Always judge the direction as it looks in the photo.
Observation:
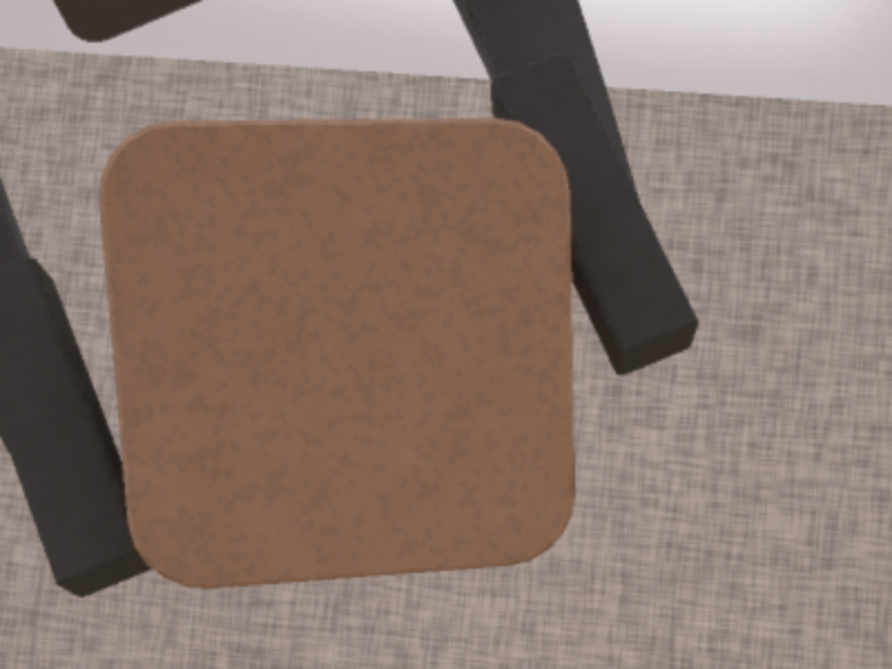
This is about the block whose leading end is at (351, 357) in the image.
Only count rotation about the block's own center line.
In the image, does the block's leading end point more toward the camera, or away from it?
toward
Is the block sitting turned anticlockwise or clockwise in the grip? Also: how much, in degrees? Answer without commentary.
clockwise, 19.4°
